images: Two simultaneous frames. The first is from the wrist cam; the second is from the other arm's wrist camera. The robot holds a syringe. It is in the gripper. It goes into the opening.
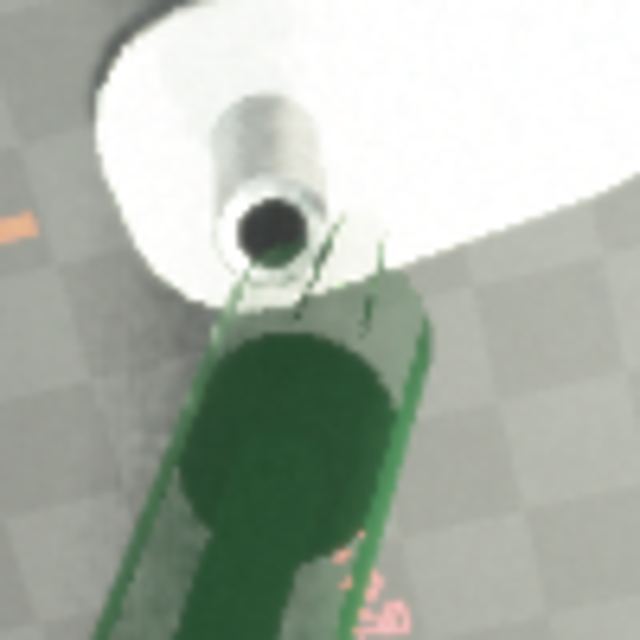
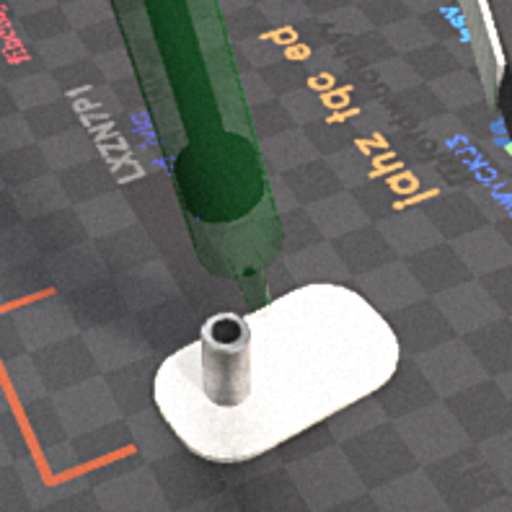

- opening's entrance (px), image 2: (226, 331)
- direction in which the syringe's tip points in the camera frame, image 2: [0.23, 0.75, 0.62]
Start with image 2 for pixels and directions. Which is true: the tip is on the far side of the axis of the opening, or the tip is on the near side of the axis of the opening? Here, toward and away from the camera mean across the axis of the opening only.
far side
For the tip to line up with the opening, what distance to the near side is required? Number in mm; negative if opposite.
2.2
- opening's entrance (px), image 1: (272, 233)
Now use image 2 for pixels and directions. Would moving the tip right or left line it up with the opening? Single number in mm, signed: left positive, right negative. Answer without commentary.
5.3
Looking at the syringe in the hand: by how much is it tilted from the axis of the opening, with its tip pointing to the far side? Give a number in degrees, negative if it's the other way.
1
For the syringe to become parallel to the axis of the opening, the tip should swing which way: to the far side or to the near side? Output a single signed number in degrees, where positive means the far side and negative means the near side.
-1
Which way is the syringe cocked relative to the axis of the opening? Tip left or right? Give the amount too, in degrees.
11° right
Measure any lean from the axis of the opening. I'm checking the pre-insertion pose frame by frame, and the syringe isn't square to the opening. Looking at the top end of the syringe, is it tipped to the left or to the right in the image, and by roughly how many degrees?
To the left, about 11°
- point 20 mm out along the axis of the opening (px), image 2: (223, 241)
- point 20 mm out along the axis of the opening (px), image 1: (283, 377)
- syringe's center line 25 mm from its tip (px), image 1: (301, 409)
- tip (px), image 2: (260, 309)
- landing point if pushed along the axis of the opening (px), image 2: (260, 319)
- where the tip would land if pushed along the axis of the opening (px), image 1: (359, 216)
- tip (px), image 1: (360, 232)
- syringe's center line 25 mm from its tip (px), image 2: (226, 200)
